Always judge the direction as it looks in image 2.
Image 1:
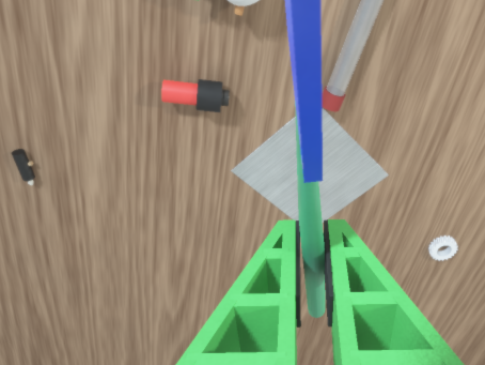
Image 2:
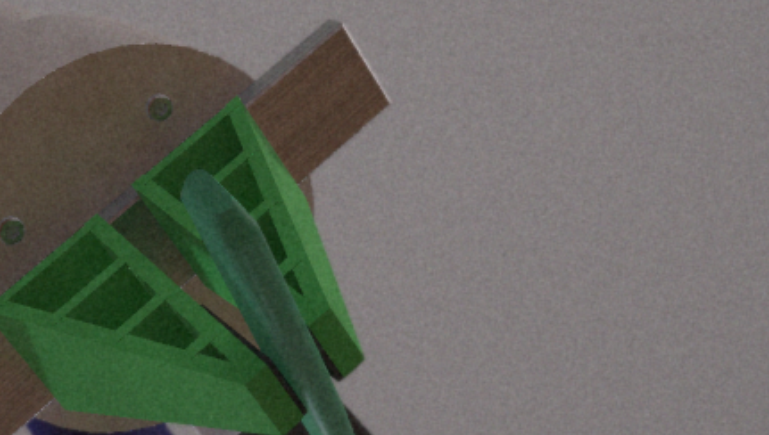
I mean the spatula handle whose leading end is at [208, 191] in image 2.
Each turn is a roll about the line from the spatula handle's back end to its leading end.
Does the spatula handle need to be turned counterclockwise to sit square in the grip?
yes
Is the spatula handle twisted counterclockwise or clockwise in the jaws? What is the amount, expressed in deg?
4.3° clockwise
